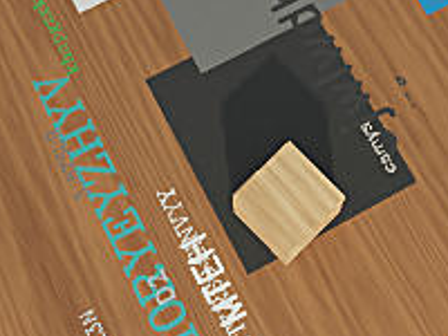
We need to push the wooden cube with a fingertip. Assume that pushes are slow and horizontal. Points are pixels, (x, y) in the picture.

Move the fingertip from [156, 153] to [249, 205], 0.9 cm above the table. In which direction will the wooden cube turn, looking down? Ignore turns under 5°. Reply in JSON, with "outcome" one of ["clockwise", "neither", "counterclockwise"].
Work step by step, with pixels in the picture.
In the picture, it goes mostly right.
The center of mass is at [287, 204].
The push's line passes below the center of mass.
Pushing right, below the center of mass, turns it counterclockwise.
Answer: {"outcome": "counterclockwise"}
